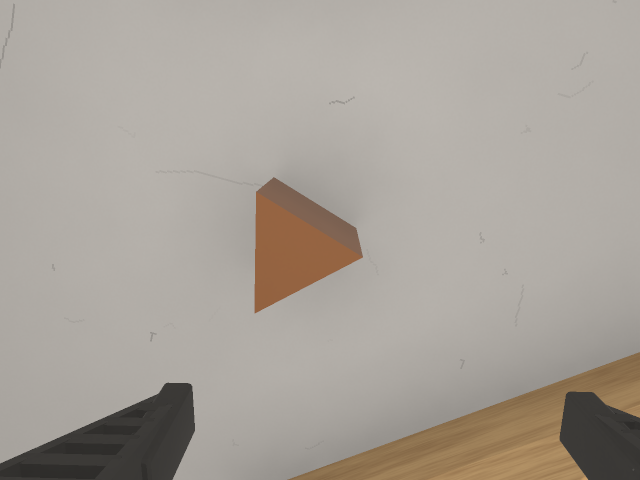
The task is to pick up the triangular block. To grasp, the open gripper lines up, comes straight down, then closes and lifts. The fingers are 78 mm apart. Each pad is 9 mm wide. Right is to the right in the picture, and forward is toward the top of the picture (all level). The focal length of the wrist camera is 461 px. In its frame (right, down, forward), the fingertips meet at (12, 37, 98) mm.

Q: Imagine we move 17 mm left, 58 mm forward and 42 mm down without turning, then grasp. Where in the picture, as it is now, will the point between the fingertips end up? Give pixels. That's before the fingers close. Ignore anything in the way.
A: (304, 129)

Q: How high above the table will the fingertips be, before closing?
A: 16 mm

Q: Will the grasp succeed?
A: No

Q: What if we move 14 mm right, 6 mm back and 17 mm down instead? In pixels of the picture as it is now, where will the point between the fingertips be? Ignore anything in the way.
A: (424, 394)
